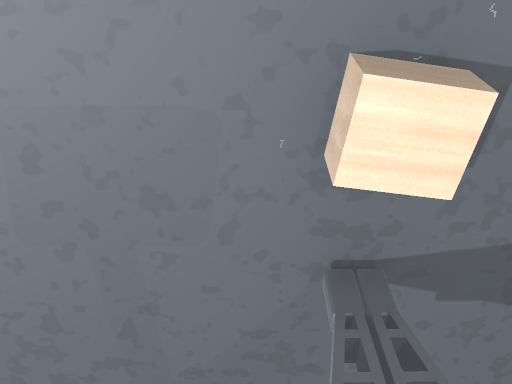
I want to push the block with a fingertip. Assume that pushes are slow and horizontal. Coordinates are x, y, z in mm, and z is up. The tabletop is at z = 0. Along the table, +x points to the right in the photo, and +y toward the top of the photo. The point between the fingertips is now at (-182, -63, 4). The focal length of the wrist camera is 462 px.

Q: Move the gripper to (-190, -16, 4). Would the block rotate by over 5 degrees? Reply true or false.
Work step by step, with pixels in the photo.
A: The push goes from (352, 277) to (345, 148).
In the photo, it goes mostly up.
The center of mass is at (401, 127). Projected to the push's height, it's at (397, 120).
The push's line passes left of the center of mass.
Pushing up, left of the center of mass, turns it clockwise.
Answer: true

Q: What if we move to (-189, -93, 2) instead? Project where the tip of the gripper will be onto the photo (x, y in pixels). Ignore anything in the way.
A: (323, 334)
